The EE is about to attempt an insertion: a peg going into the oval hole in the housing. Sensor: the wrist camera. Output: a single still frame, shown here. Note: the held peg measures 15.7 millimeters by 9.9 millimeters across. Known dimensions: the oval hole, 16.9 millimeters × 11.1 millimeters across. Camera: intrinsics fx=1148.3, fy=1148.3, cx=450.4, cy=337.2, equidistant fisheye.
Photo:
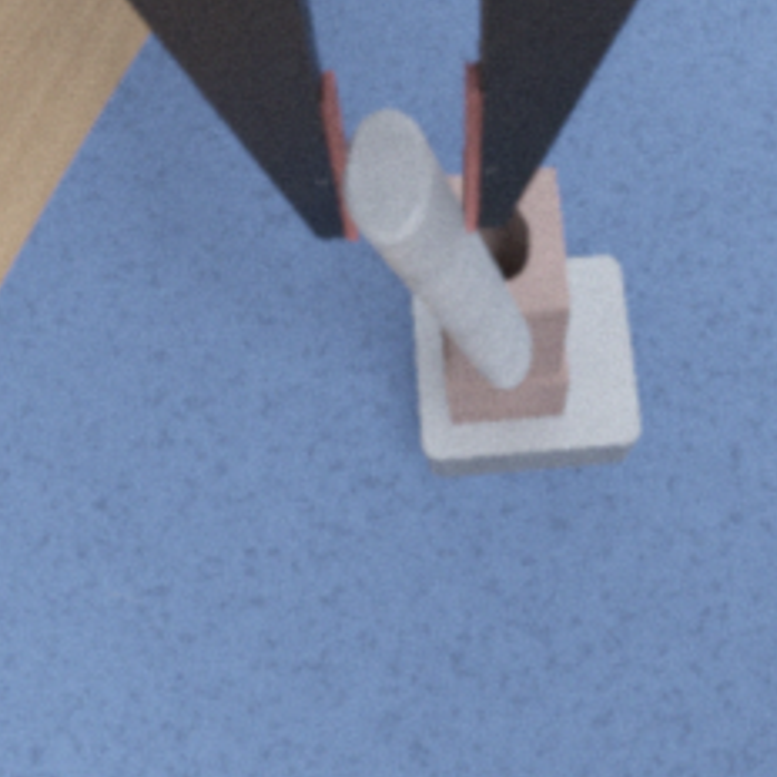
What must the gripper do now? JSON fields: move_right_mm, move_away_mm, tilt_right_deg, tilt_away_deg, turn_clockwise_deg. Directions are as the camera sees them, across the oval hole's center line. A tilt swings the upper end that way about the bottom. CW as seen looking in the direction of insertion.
{"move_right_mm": -0.5, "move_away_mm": 22.3, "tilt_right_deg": 9, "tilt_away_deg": 5, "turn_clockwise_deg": 0}
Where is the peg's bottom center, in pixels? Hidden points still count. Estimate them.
(503, 346)
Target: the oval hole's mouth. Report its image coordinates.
(501, 240)
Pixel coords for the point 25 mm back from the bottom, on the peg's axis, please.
(479, 311)
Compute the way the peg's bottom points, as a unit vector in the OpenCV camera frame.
[0.19, 0.23, 0.95]
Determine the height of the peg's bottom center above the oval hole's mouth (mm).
4.2
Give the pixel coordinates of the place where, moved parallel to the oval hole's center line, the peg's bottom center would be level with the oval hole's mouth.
(503, 354)
